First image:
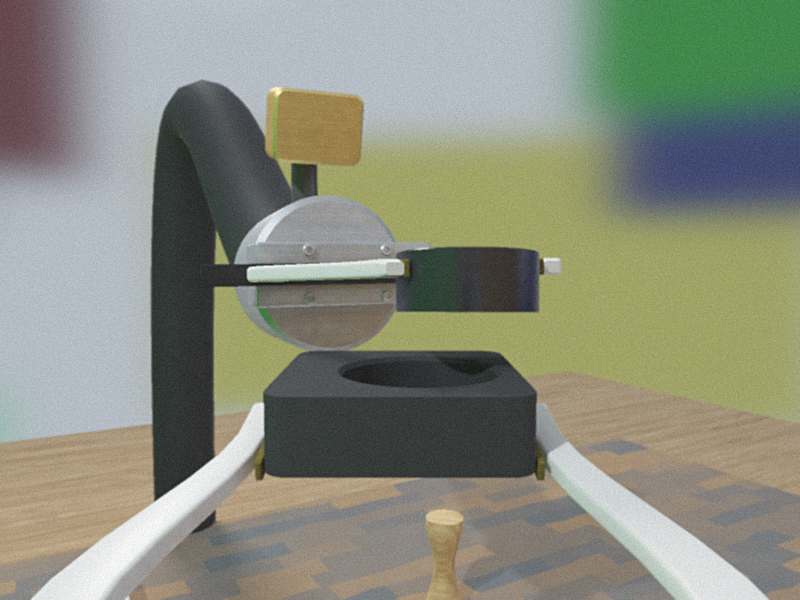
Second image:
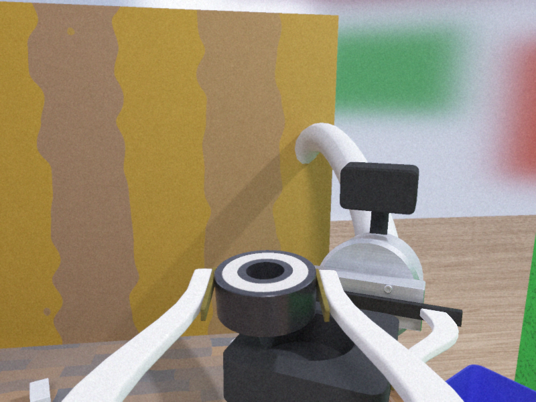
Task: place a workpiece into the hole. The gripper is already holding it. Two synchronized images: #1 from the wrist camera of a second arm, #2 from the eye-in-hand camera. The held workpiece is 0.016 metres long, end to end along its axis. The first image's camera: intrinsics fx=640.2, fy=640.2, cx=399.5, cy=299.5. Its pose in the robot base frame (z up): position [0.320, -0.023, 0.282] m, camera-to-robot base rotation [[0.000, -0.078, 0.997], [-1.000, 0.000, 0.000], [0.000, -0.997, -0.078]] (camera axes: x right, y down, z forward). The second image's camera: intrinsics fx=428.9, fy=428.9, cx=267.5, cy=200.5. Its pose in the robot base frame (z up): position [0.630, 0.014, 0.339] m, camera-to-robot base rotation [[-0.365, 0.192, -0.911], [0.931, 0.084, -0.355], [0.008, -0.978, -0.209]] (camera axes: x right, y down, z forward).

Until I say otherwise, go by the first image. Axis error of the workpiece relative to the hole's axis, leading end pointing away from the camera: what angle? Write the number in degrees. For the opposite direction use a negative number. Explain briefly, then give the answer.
If it were straight, the workpiece would be seen about 84° from end-on
It's seen about 90° from end-on
Its back end leans 90 - 84 = 6° farther from the camera, so its leading end points closer to the camera
Final answer: -6
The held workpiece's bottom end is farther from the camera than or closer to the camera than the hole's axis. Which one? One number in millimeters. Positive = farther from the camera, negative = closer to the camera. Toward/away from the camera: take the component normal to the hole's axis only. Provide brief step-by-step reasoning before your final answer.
The first image: leading end at x=466, y=312, hole at x=419, y=370
The second image: leading end at x=266, y=307, hole at x=306, y=331
Let g be the gap along the axis, d the offset away from the first image's camera, and s the offset to the right in the first image
s ≈ 12.0 mm
In the first image it looks 15.3 mm out along the axis: 0.98 g + 0.19 d - 0.01 s = 15.3
In the second image it looks 8.0 mm out along the axis: 0.88 g - 0.45 d + 0.16 s = 8.0
Solving: g = 13.3 mm, d = 12.5 mm
Final answer: 12.5
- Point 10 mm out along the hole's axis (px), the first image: x=419, y=330
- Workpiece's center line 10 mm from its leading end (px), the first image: x=466, y=274
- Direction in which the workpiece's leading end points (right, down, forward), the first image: [0.00, 1.00, -0.02]
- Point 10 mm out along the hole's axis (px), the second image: x=307, y=308
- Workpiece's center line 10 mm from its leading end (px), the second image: x=265, y=283
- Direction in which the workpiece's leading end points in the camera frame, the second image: [0.03, 0.95, 0.30]
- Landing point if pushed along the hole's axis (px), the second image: x=266, y=339
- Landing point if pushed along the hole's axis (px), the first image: x=466, y=361
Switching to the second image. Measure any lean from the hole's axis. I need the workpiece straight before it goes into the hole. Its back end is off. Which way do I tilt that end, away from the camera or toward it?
Away from the camera.
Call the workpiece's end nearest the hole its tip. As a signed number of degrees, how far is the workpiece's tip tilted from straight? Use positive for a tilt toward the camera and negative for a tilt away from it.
-5°
